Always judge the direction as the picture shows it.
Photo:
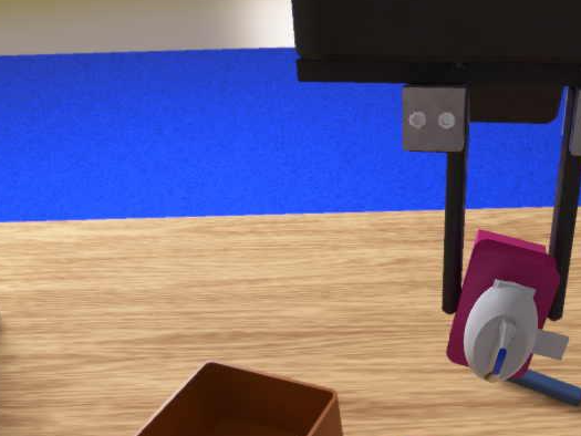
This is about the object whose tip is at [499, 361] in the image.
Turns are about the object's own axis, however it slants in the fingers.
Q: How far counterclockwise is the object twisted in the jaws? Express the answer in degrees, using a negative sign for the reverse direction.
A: -12
